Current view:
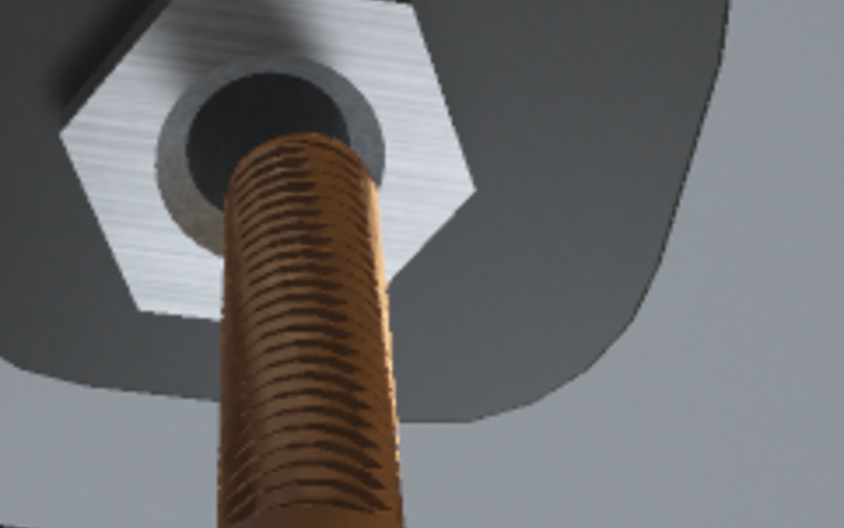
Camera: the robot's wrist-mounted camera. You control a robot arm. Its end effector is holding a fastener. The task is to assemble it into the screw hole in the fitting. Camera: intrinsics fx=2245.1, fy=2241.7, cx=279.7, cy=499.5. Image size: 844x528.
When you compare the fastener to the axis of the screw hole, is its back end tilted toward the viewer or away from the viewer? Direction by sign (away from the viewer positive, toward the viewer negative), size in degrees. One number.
+3
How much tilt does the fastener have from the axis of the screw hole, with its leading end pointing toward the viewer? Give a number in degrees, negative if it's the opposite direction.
+3
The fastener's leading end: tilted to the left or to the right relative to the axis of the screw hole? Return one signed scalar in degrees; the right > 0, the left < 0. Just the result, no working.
+5
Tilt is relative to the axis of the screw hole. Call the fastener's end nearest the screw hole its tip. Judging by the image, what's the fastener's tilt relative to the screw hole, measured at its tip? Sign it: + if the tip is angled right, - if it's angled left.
5°
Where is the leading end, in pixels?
x=301, y=197
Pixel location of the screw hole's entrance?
x=270, y=163
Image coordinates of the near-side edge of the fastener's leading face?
x=289, y=131
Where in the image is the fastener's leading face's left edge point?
x=228, y=208
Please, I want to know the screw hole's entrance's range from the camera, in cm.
12.0 cm
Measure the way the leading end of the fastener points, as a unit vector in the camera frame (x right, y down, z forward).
[-0.01, -0.60, 0.80]
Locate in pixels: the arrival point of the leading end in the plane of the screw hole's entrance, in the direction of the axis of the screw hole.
x=295, y=165
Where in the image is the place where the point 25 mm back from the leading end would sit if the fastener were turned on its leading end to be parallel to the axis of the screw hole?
x=352, y=453
